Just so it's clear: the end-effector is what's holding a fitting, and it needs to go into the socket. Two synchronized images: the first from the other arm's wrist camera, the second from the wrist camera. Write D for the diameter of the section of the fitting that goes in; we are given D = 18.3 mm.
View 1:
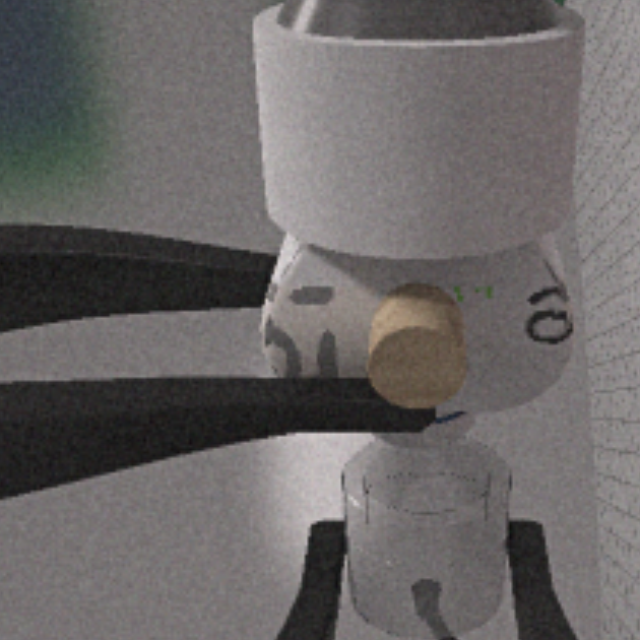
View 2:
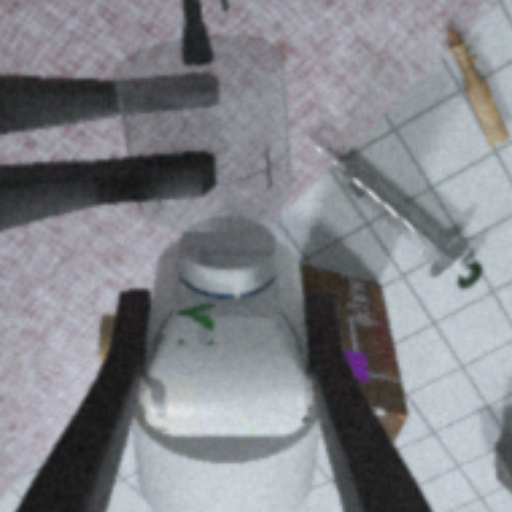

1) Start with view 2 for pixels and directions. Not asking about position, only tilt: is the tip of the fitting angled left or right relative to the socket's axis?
right
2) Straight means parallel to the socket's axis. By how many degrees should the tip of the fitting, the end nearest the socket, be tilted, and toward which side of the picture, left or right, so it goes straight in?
6° to the left
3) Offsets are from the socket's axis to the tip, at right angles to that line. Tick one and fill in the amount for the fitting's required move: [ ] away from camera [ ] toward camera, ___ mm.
Away from camera, 1 mm
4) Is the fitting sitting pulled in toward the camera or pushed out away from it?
Pulled in toward the camera, 1 mm.
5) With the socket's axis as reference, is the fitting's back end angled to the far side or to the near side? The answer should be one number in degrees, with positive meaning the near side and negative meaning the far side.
-1
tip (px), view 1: [419, 414]
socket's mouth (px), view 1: [426, 473]
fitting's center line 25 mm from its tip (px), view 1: [418, 269]
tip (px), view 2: [227, 241]
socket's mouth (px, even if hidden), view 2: [214, 190]
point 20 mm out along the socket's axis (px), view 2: [225, 284]
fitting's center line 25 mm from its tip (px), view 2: [226, 348]
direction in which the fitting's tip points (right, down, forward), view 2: [0.02, -0.80, -0.60]
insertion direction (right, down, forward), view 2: [-0.09, -0.80, -0.60]
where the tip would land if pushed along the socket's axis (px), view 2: [222, 193]
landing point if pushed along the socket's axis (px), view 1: [419, 468]
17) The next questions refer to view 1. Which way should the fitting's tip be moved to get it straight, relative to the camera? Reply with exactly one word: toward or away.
toward
